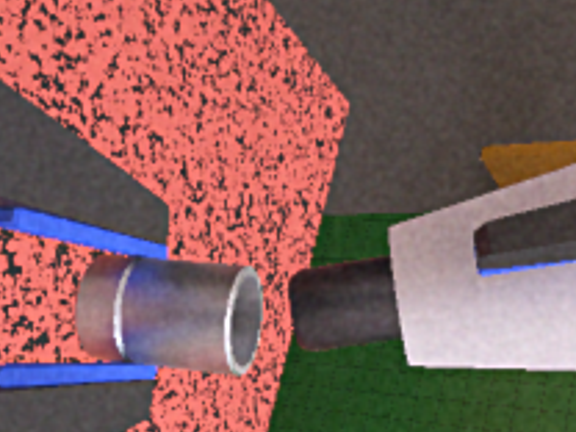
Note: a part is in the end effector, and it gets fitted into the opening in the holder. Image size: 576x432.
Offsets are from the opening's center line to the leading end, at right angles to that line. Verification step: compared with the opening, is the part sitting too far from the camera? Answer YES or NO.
YES

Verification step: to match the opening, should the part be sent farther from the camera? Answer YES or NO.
NO

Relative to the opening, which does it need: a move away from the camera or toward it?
toward

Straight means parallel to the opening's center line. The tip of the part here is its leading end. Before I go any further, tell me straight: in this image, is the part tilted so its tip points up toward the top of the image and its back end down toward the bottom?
No

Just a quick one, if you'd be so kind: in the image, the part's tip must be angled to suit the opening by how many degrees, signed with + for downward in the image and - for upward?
-14°

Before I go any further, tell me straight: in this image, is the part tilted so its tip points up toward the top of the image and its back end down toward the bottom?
No

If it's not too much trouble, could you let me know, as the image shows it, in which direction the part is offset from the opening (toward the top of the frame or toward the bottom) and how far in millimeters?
Toward the top of the frame, 2.0 mm

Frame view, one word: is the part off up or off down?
up

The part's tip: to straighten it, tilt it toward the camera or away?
Away, by 5°.

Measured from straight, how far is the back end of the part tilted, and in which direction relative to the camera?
5°, away from the camera
